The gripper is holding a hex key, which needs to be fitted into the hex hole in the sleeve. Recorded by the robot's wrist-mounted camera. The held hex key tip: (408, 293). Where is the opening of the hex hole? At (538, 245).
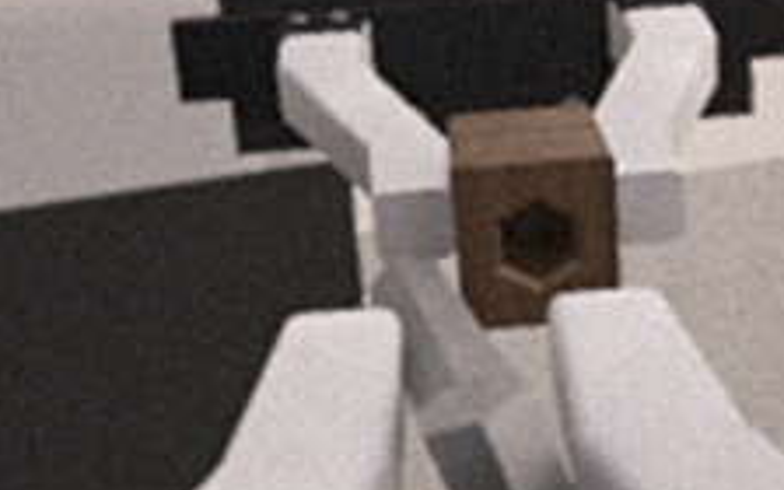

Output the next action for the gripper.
Swing the hex key's rear end 9° left and 8° away from the camera, pivoting on its leading end. Twist it 19° clockwise, as seen from its rear end. Move the hex key 14.5 mm right. Then push it straight in.

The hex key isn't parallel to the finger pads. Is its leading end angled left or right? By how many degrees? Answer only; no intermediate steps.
Left, 9°
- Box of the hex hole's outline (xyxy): [500, 207, 575, 282]
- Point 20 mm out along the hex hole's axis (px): (553, 313)
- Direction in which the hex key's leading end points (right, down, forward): [-0.17, -0.13, 0.98]
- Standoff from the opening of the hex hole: 12.3 mm
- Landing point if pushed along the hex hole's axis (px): (410, 252)
